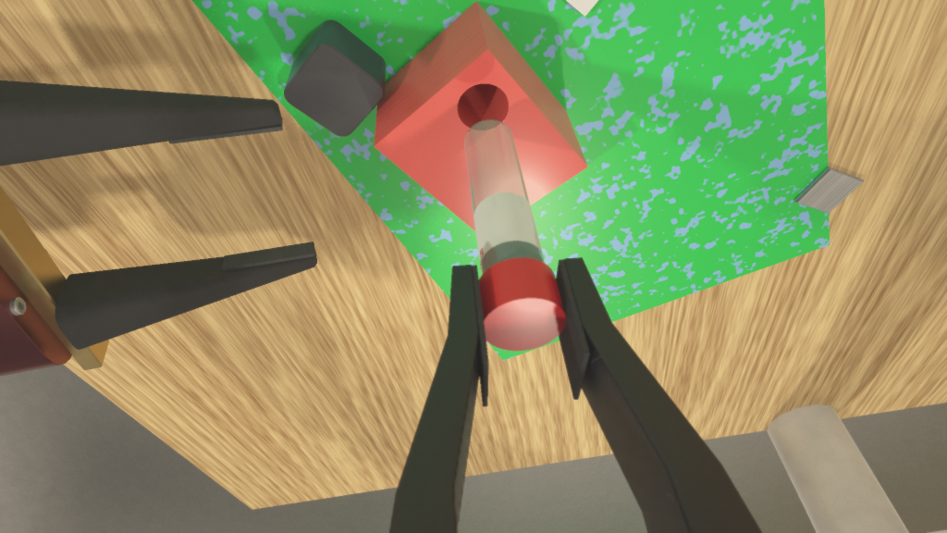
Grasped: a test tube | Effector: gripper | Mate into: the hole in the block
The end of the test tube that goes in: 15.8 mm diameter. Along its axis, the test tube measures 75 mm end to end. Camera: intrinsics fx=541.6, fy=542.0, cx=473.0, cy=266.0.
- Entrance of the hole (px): [483, 107]
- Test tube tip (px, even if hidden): [488, 140]
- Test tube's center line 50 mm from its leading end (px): [509, 248]
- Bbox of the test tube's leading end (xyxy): [466, 120, 510, 158]
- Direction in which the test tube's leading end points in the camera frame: [-0.09, -0.71, 0.69]
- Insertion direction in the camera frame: [-0.08, -0.71, 0.69]
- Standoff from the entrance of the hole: 18 mm
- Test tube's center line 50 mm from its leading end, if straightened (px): [508, 248]
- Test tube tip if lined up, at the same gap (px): [488, 137]
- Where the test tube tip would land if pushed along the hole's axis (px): [482, 110]

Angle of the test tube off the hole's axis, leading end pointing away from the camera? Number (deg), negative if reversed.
0

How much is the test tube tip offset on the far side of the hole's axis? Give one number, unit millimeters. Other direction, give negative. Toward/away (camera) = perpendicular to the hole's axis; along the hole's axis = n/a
1
